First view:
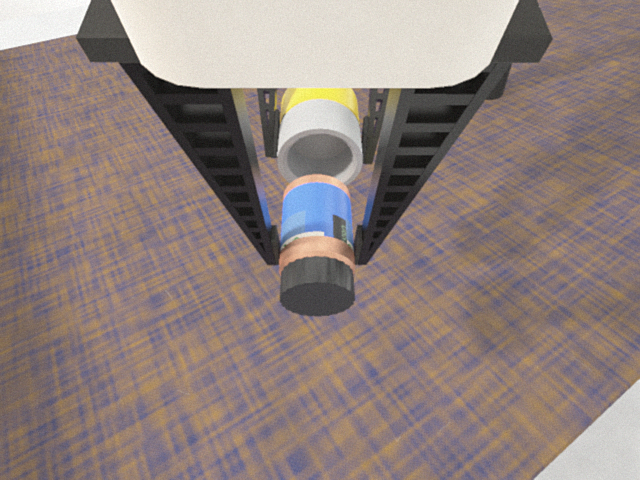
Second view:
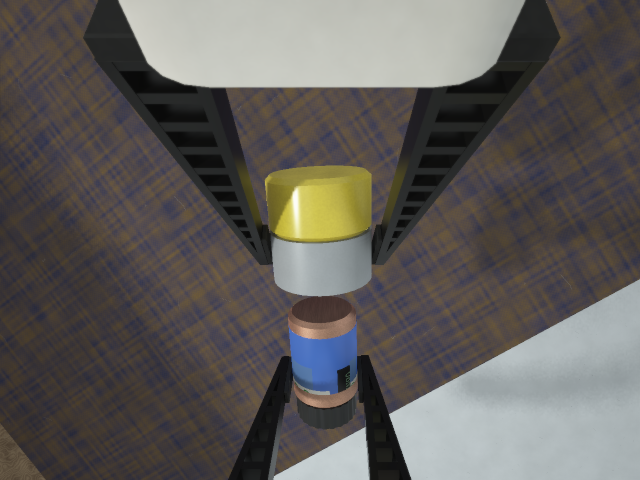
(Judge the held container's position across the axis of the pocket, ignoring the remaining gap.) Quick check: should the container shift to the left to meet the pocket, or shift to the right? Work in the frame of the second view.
It should shift to the right.
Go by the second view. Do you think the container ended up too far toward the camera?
No
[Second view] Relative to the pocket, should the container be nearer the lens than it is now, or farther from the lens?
Nearer
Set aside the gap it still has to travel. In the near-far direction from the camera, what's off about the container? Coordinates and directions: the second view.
It's too far from the camera.
